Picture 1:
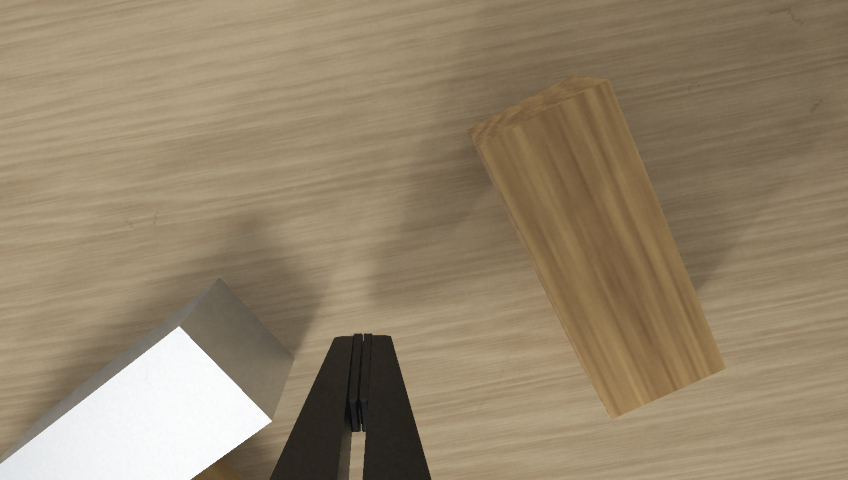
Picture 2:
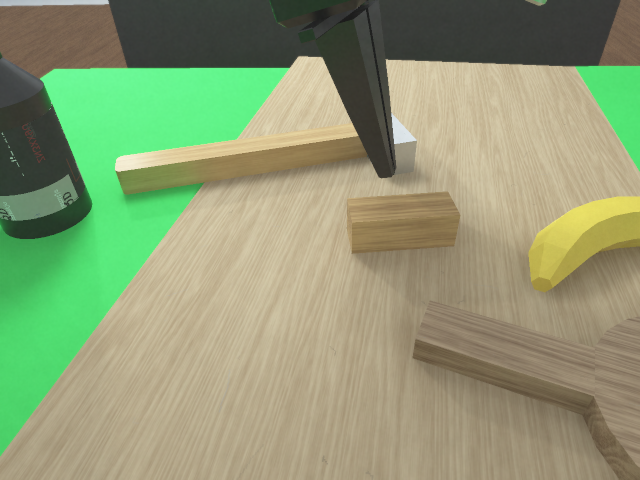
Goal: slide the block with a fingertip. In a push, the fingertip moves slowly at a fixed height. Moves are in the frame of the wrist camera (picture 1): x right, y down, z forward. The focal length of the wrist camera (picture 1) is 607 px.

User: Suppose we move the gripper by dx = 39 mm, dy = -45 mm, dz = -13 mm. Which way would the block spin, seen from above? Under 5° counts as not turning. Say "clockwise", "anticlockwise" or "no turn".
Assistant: clockwise
